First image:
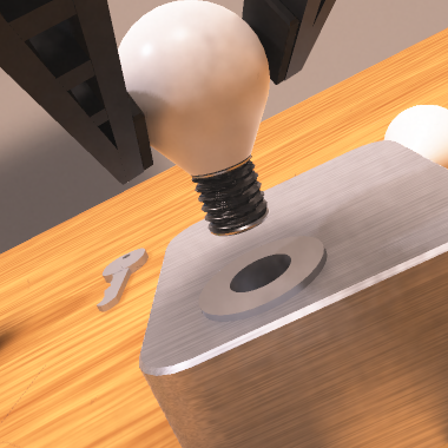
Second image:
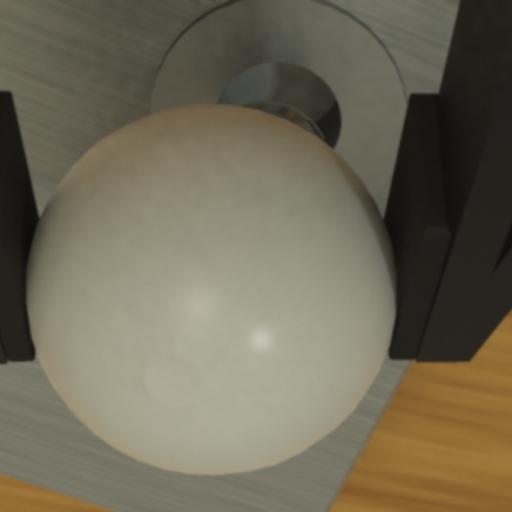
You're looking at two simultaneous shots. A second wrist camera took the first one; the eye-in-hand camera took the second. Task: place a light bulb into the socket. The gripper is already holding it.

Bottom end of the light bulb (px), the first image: (240, 222)
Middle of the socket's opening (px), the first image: (260, 272)
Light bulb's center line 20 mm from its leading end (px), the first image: (205, 120)
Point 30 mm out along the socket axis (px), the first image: (190, 129)
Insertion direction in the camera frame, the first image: [0.43, 0.90, 0.12]
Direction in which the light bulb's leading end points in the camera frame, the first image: [0.31, 0.94, 0.16]
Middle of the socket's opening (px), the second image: (278, 122)
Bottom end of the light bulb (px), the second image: (268, 159)
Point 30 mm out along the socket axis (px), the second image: (263, 271)
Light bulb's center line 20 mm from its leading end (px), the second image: (231, 247)
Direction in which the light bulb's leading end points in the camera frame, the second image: [0.15, -0.47, 0.87]
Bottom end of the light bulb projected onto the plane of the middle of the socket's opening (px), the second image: (273, 113)
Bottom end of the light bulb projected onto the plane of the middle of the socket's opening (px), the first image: (264, 272)
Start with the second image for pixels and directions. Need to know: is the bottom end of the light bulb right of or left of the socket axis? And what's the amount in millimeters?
1 mm left
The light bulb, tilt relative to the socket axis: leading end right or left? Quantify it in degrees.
6° right
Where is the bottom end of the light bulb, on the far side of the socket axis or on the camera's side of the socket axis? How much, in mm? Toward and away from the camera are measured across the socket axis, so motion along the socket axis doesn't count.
1 mm to the camera's side
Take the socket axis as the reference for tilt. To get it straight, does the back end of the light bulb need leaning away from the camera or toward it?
Away from the camera
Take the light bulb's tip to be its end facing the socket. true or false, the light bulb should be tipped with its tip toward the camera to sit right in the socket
true
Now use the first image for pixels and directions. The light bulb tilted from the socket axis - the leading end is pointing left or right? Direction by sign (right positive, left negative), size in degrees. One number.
-7
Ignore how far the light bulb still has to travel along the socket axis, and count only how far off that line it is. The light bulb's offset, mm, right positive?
1 mm
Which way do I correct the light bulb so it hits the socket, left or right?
left
